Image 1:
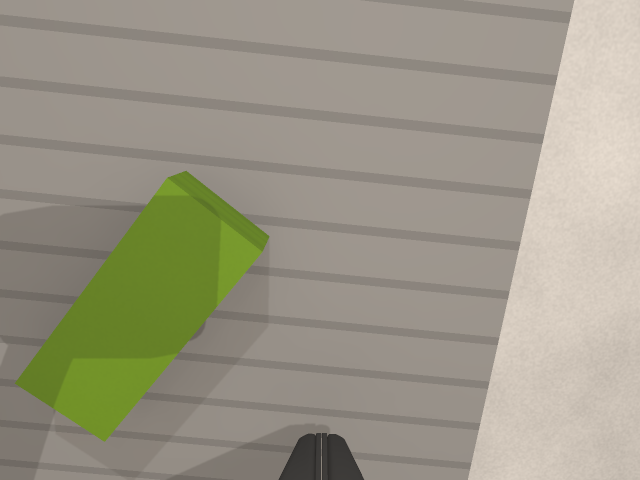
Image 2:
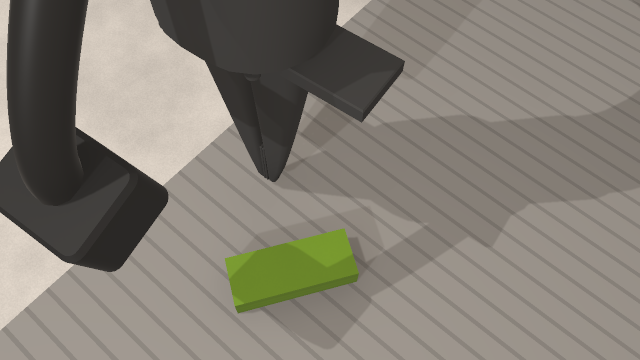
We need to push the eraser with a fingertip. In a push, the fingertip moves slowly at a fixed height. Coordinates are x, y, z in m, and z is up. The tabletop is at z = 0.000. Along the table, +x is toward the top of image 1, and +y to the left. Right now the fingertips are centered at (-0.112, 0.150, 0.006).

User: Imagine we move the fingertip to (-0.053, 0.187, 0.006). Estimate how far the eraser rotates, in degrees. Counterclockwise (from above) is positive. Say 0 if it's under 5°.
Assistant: 47

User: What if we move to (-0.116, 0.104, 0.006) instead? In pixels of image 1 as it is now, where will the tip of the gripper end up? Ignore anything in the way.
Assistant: (520, 458)

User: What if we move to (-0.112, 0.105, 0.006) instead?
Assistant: (518, 441)
